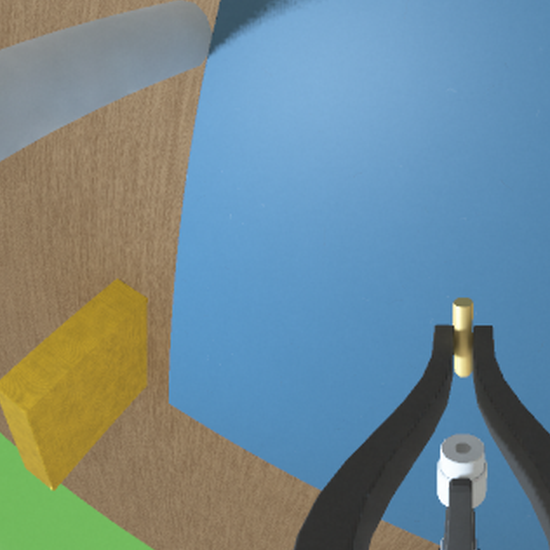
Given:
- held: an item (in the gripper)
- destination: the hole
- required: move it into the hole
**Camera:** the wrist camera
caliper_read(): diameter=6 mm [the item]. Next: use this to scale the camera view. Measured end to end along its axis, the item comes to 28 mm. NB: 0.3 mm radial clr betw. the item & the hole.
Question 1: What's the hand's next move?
Move the item 17.7 mm away from the camera. Then slide it straight in.
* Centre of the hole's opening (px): [462, 448]
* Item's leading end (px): [463, 375]
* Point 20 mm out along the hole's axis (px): [463, 412]
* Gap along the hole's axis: 52.3 mm
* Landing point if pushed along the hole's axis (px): [461, 479]
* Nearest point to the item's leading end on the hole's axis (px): [464, 344]
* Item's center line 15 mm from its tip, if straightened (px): [464, 337]
